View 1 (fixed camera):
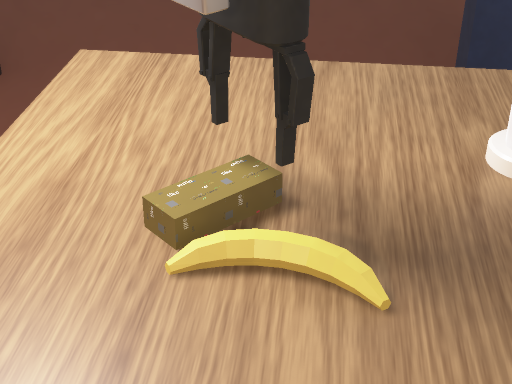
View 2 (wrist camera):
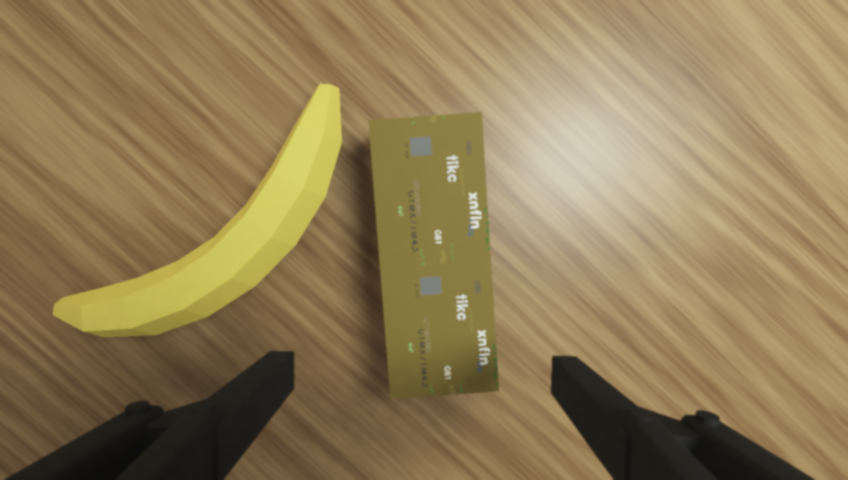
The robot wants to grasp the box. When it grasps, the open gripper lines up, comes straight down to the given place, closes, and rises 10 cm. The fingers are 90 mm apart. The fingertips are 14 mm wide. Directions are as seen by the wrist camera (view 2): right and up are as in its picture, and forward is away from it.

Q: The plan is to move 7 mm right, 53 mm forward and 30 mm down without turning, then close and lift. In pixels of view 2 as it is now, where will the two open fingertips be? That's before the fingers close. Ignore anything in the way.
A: [345, 395] and [529, 398]

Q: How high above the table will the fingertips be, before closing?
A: 15 mm

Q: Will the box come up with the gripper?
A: No

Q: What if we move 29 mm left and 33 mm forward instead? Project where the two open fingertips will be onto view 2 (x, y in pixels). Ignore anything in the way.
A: [254, 344] and [460, 348]
